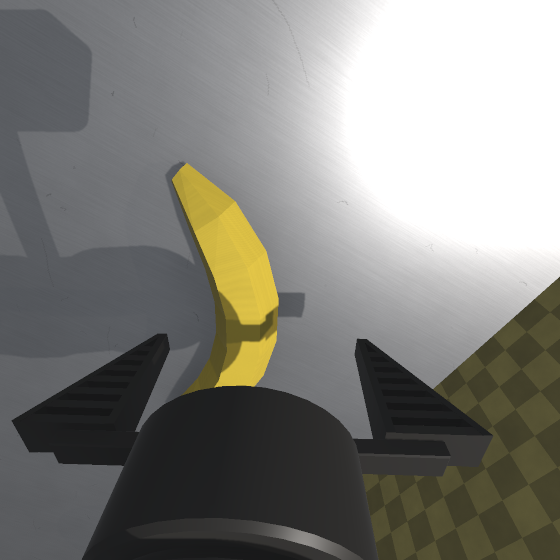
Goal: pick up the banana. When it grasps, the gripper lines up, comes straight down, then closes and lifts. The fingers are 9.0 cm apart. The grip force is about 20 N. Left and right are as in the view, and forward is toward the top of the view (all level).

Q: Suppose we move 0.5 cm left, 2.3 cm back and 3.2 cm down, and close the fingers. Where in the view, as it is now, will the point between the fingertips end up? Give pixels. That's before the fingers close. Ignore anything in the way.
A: [258, 339]

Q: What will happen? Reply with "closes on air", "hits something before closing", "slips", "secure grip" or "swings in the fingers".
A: secure grip

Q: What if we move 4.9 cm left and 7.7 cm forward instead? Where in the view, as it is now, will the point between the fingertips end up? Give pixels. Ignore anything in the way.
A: [125, 180]

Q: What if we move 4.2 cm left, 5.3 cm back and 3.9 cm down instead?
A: [205, 368]

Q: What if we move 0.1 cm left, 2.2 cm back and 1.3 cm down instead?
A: [262, 360]

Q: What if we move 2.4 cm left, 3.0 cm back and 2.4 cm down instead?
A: [224, 357]

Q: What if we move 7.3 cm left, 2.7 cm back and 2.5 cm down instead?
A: [142, 350]
